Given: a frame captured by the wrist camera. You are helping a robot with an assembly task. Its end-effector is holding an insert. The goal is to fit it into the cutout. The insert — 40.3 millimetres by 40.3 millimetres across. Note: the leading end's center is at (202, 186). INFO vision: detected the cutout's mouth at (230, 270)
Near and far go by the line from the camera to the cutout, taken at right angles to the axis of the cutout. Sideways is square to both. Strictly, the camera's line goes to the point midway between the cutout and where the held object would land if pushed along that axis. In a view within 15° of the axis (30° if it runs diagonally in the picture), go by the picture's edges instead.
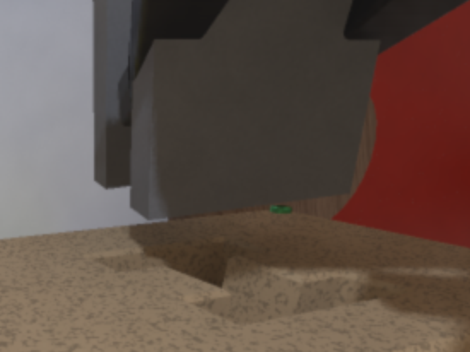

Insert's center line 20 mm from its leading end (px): (209, 96)
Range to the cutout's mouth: 12.6 cm
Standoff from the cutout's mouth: 13.0 mm
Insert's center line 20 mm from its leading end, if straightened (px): (219, 95)
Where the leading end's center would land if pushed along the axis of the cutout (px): (193, 239)
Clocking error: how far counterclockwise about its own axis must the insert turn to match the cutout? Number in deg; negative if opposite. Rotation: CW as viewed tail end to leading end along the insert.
20
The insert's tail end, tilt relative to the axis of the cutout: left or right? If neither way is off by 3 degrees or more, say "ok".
Left
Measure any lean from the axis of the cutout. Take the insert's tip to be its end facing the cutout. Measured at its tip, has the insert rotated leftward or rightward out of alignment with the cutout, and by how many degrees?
Rightward, 5°
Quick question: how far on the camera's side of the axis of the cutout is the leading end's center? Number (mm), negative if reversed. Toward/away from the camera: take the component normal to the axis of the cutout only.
-23.8
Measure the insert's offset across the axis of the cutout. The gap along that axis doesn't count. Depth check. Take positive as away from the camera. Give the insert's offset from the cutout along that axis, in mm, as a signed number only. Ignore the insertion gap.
+23.8
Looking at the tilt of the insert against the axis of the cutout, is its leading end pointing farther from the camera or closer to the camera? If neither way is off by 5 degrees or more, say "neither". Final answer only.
Farther
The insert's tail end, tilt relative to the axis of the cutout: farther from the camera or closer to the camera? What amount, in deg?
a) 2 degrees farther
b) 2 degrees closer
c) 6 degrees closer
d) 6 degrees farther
c
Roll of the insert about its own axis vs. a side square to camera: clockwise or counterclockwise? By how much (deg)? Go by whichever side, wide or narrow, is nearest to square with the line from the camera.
25 degrees counterclockwise
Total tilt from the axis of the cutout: 8 degrees
